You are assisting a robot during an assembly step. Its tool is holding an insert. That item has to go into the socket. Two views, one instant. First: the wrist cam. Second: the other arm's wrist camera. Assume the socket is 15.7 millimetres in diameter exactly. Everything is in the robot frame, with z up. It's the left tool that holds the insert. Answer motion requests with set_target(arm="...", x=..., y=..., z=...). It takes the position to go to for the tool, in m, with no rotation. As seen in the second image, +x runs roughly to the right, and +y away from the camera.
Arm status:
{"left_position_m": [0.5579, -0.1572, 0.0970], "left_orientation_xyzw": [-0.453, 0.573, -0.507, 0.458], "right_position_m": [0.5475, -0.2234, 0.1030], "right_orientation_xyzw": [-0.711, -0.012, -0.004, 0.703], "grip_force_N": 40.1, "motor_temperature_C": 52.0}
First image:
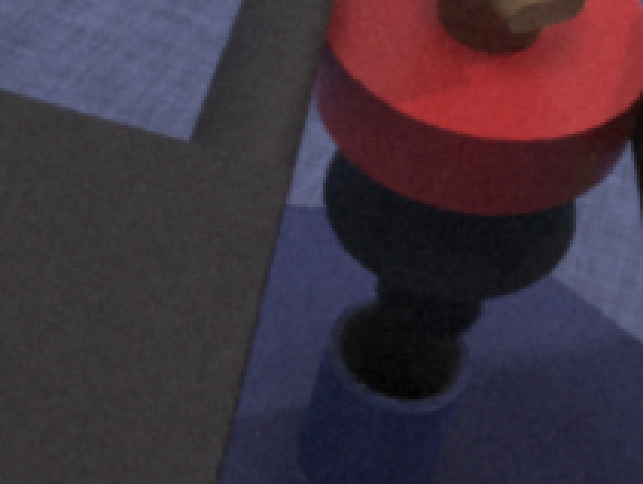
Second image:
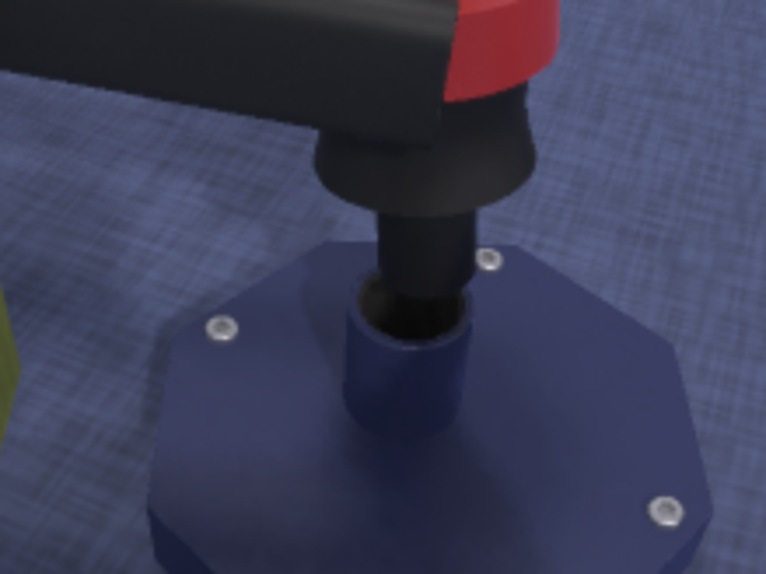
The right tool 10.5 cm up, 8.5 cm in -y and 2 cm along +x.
set_target(arm="right", x=0.5675, y=-0.3084, z=0.2080)

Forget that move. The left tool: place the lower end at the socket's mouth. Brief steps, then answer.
Now at [0.5579, -0.1572, 0.0970]
Move by [-0.0019, 0.0020, -0.0088]
x: 0.5579 - 0.0019 = 0.5560
y: -0.1572 + 0.0020 = -0.1552
z: 0.0970 - 0.0088 = 0.0882
Answer: set_target(arm="left", x=0.5560, y=-0.1552, z=0.0882)
